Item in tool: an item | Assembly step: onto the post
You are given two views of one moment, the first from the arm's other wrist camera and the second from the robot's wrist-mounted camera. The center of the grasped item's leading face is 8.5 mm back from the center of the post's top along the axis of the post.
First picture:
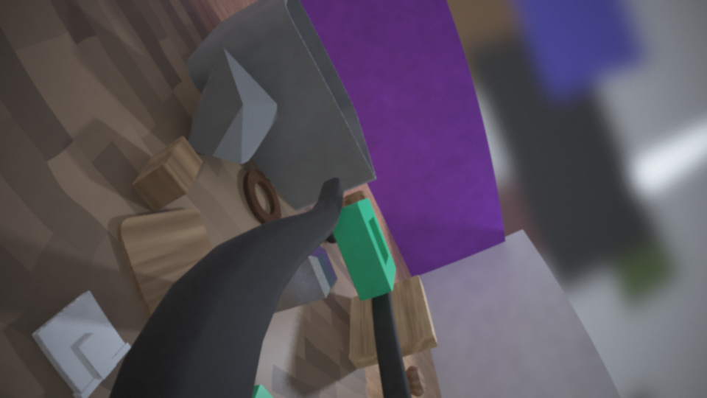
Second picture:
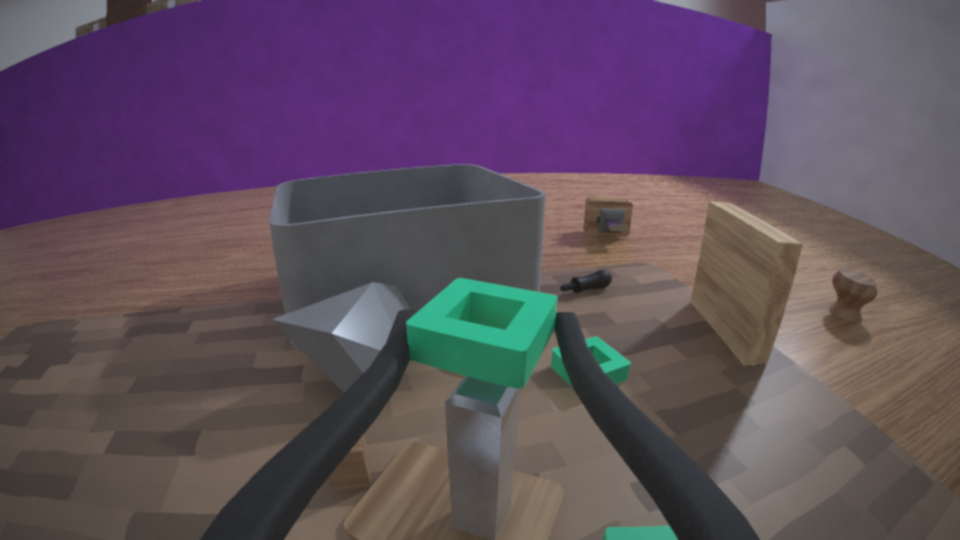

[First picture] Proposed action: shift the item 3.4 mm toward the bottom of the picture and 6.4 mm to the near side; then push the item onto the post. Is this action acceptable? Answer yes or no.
Yes. It's already straight, so go ahead.

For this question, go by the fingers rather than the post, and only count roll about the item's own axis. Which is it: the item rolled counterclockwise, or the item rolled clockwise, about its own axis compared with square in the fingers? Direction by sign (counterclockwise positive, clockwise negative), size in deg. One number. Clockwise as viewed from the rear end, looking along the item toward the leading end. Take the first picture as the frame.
-22
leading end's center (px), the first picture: (351, 249)
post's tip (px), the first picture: (327, 268)
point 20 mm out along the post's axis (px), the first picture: (382, 249)
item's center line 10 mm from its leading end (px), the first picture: (377, 240)
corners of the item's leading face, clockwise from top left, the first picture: (325, 214), (343, 207), (371, 276), (360, 302)
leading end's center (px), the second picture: (485, 344)
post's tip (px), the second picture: (484, 386)
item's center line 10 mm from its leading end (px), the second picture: (486, 311)
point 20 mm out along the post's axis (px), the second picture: (485, 320)
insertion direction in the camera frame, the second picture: [-0.01, 0.92, 0.40]
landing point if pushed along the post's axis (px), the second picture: (485, 370)
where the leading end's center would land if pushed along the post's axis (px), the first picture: (330, 257)
